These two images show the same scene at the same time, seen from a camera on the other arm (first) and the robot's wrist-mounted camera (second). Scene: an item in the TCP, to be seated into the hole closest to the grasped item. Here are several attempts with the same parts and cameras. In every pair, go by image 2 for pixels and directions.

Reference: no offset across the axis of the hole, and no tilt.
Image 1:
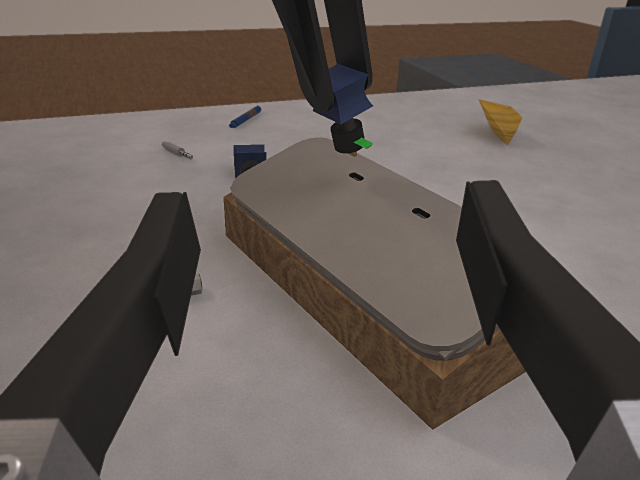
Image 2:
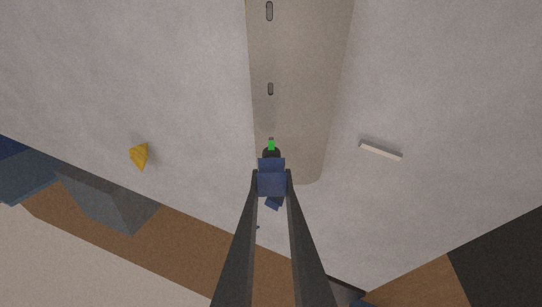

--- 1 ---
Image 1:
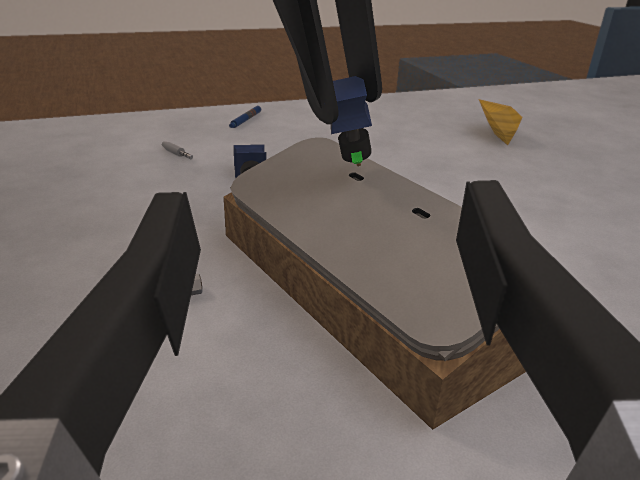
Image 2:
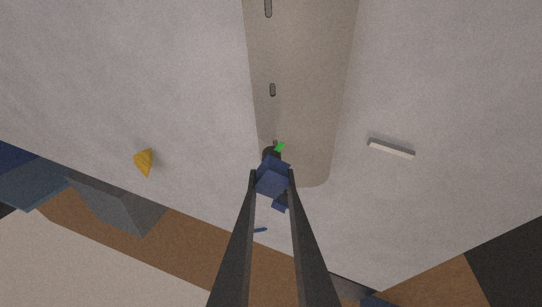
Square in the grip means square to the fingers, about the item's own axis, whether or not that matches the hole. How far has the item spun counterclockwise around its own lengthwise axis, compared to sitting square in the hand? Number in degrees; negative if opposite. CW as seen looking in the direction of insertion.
-31.5

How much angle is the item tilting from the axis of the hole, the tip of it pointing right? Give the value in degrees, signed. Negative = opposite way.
0.0

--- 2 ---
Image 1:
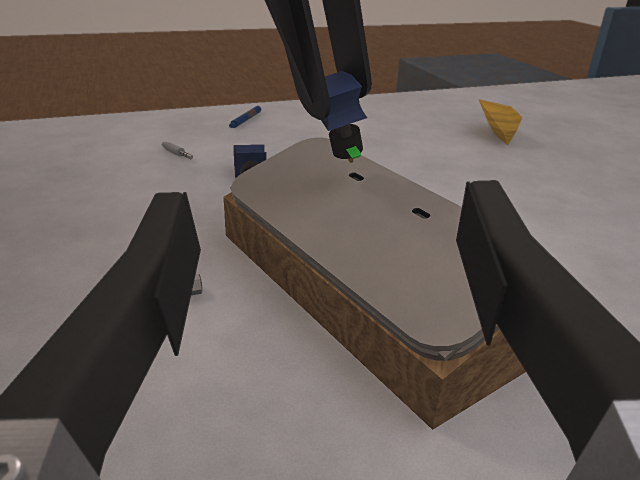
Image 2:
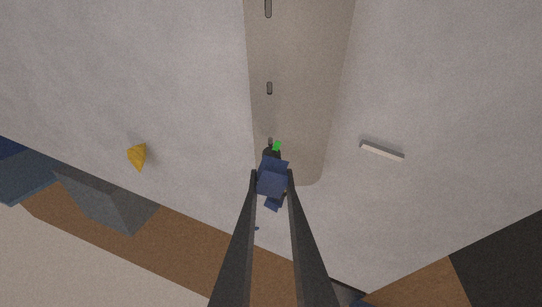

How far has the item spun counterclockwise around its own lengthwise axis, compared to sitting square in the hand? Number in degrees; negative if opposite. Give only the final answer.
-19.8

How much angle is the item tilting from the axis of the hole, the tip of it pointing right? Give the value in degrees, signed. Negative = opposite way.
0.0

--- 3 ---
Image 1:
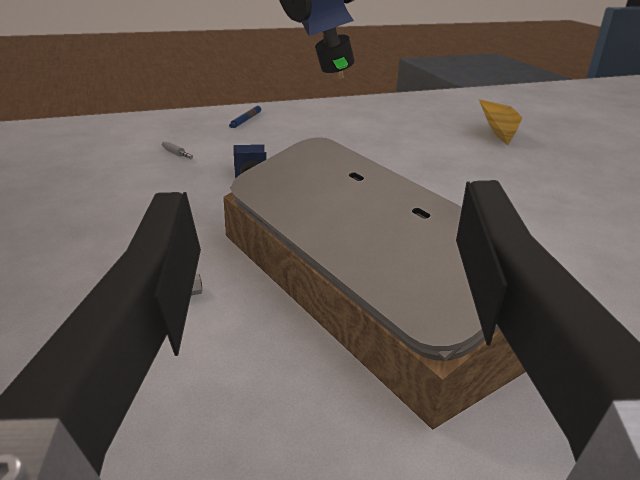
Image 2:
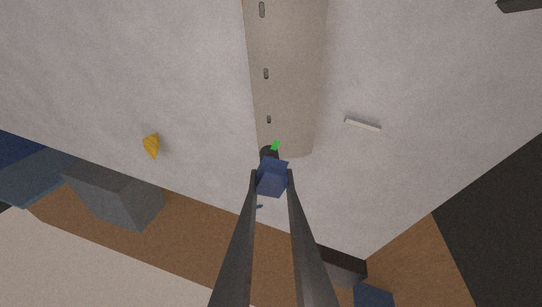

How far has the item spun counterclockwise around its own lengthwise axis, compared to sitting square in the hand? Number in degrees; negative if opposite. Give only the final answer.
-23.2

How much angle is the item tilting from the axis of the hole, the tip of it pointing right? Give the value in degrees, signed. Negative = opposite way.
-2.5

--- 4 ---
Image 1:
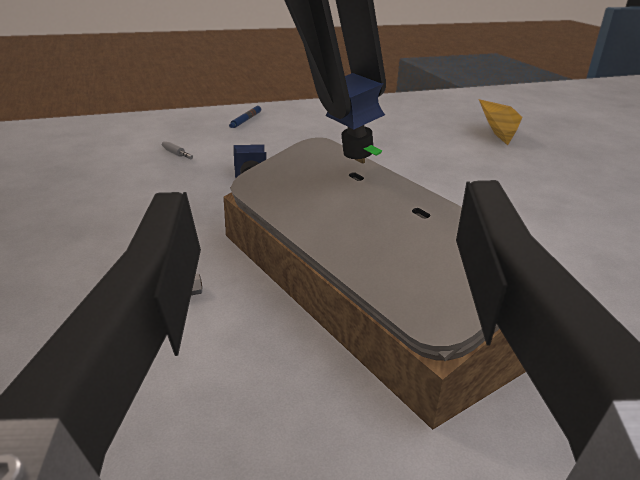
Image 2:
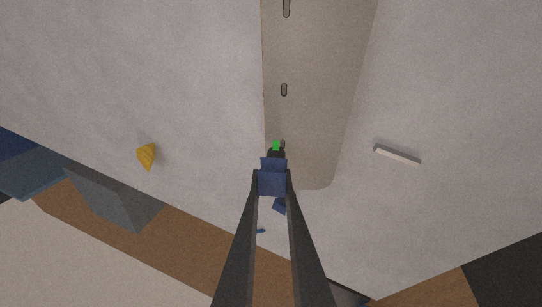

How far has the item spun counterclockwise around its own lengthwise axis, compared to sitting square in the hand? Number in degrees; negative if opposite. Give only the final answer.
0.0

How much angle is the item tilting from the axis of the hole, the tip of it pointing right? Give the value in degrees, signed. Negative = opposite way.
5.3
